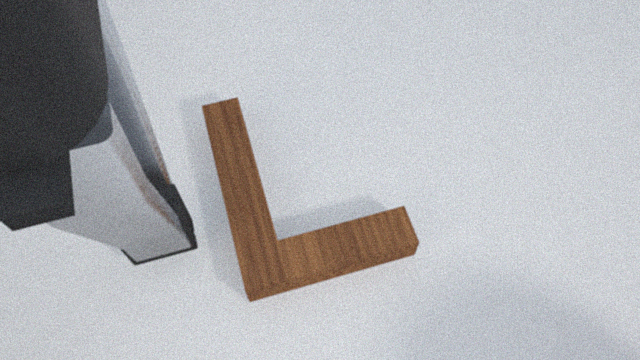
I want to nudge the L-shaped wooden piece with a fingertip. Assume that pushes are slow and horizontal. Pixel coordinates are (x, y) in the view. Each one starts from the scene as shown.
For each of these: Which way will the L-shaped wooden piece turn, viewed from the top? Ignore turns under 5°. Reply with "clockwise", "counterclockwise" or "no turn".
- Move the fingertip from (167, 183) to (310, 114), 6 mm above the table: clockwise
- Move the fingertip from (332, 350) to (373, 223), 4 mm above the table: counterclockwise
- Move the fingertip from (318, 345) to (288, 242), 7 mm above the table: no turn
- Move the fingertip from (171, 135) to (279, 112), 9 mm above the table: clockwise
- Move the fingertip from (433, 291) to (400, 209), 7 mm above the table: counterclockwise
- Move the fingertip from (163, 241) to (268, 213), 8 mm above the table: no turn
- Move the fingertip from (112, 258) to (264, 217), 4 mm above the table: no turn
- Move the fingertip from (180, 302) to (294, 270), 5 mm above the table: counterclockwise
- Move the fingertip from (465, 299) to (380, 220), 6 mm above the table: counterclockwise
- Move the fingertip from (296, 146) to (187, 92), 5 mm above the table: counterclockwise
